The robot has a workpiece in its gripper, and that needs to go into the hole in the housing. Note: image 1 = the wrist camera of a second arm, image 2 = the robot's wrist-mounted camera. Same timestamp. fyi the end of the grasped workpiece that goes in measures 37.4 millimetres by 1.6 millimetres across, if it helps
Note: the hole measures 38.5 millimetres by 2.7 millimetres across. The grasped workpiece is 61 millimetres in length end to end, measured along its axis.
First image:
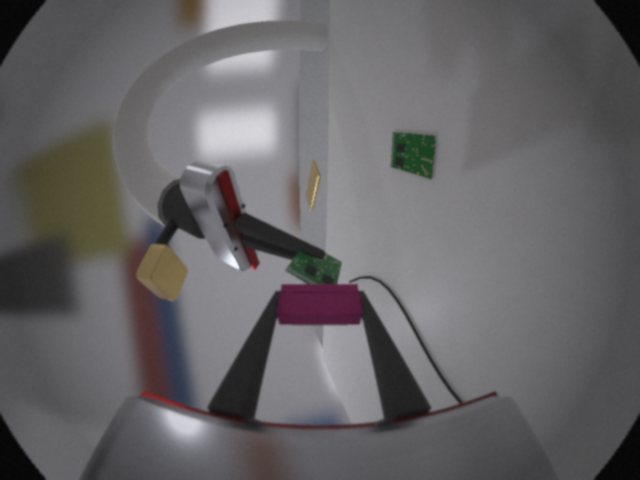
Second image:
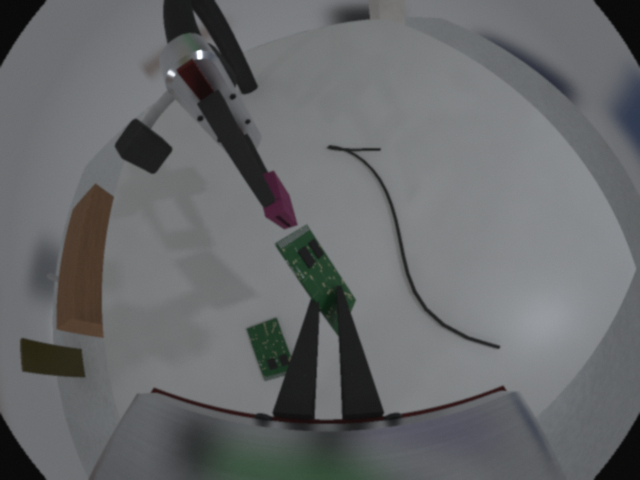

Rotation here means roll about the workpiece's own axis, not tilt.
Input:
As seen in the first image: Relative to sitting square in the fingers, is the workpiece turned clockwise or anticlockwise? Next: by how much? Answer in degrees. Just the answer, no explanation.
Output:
23° clockwise
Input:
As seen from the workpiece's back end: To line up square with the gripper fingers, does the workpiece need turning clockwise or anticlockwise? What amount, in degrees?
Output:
23° clockwise
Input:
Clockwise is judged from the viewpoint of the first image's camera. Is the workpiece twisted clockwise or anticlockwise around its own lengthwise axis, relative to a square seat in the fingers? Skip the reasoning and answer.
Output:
clockwise
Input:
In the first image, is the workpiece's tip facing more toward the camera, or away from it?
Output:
toward
